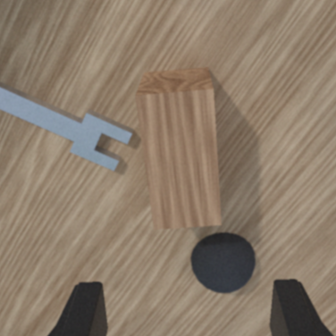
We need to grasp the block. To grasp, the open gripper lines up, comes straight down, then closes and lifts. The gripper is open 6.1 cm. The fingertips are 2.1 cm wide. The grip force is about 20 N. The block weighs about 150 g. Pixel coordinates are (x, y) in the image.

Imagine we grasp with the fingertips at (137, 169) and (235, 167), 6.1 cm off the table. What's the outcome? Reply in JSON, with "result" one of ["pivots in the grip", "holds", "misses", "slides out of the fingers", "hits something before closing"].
{"result": "misses"}
